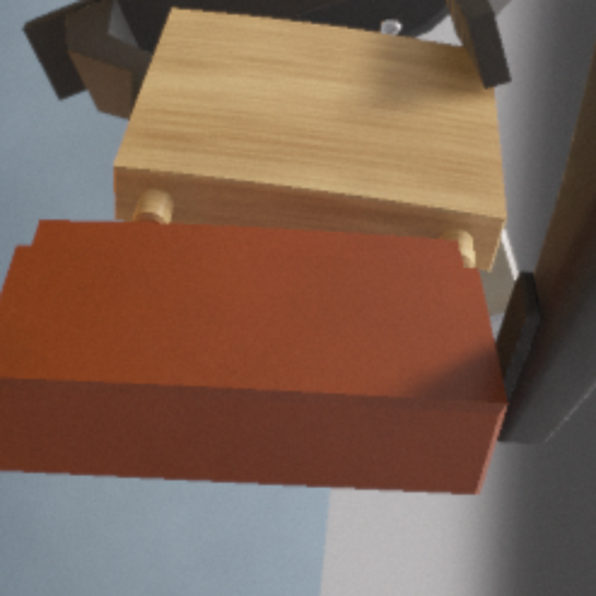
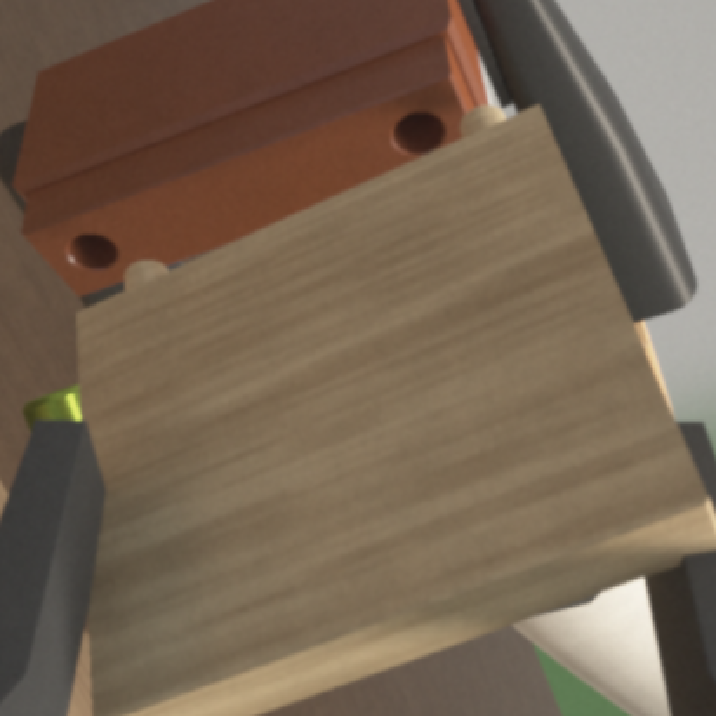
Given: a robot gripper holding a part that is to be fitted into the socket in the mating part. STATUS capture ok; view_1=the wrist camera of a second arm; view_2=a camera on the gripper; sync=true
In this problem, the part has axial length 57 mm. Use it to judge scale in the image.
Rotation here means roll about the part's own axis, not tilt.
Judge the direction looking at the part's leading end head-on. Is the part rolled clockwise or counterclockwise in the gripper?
clockwise
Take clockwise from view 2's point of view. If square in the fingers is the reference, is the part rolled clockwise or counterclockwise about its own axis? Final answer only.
counterclockwise
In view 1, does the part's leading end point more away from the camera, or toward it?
toward
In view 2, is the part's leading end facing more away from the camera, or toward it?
away
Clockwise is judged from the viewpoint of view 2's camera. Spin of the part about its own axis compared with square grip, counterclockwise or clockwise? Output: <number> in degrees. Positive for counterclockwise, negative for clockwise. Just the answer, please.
23
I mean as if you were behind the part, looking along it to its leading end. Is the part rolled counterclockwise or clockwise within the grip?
counterclockwise
